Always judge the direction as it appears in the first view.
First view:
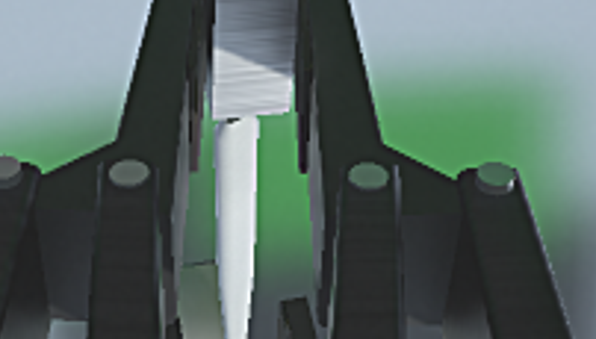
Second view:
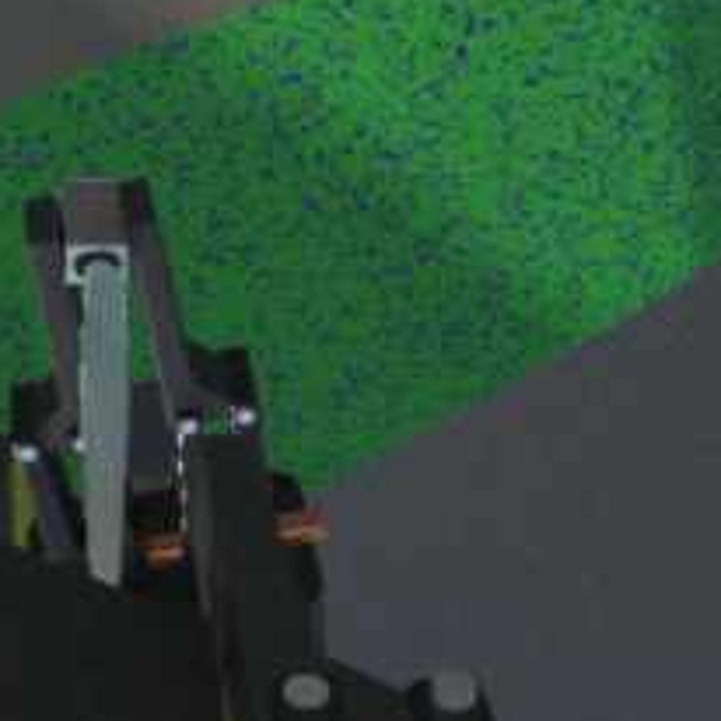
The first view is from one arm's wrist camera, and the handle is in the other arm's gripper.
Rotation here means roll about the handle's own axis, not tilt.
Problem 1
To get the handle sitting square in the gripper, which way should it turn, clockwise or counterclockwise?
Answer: clockwise
